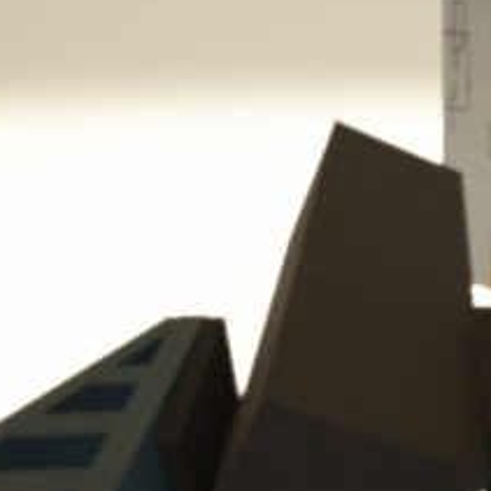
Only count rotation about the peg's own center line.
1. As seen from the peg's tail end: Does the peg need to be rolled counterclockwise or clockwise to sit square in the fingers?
Counterclockwise
